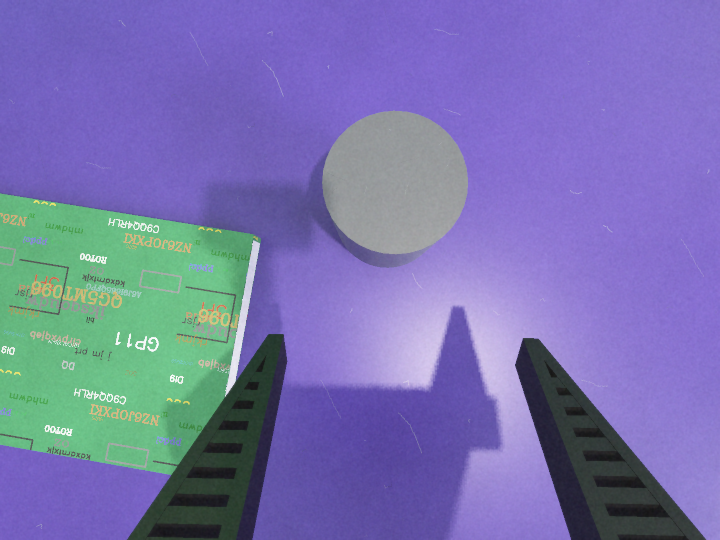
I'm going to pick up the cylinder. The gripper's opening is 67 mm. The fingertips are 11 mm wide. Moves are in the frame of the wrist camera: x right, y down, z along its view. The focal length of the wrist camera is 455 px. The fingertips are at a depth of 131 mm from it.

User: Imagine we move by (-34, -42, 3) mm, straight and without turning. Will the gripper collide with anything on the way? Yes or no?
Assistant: Yes

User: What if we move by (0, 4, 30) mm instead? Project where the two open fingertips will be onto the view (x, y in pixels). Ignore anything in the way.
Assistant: (299, 343) and (489, 346)

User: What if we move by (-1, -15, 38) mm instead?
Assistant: (299, 289) and (480, 292)

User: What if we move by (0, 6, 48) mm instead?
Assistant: (305, 342) and (476, 345)
